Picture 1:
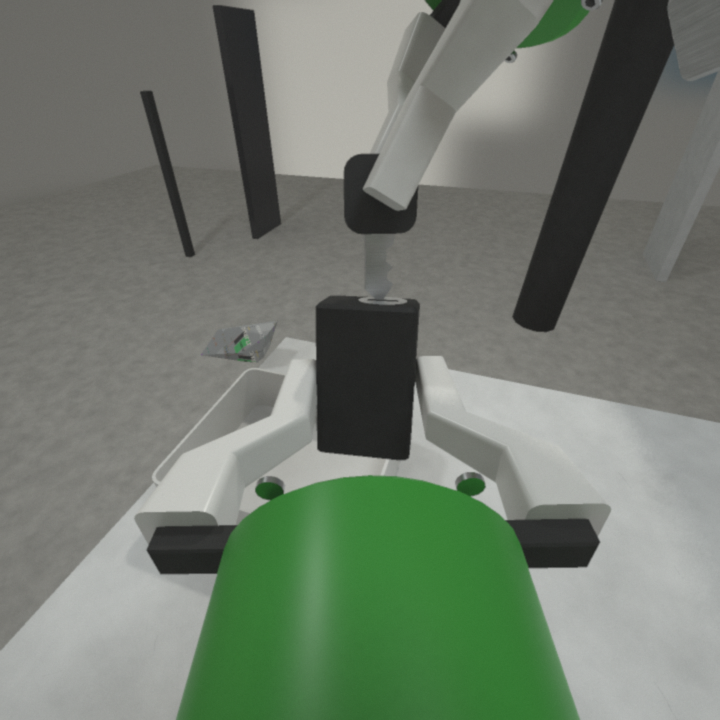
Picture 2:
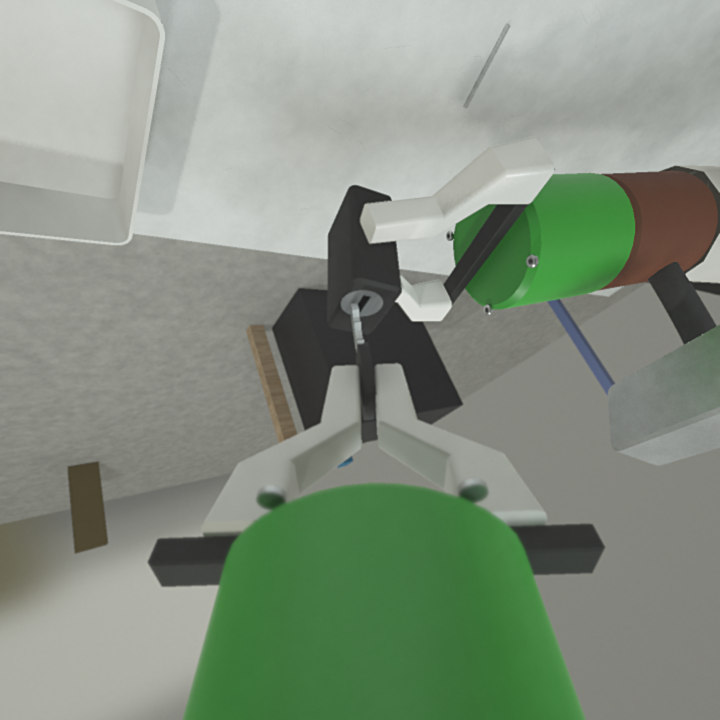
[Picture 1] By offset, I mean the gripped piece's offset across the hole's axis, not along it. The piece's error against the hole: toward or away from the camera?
Away

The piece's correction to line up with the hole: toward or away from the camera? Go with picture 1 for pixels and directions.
Toward

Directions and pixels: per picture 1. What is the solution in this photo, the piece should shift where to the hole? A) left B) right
B

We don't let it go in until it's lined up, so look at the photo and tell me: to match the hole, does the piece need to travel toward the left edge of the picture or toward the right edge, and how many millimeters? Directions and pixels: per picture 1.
Toward the right edge, 1 mm

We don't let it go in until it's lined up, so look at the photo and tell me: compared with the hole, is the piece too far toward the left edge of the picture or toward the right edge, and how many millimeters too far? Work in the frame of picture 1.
Toward the left edge, 1 mm

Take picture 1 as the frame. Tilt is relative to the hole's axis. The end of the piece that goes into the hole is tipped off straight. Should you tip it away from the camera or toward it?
toward

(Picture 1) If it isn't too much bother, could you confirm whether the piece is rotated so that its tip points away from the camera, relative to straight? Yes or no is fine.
Yes

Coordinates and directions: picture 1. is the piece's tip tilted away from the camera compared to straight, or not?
yes
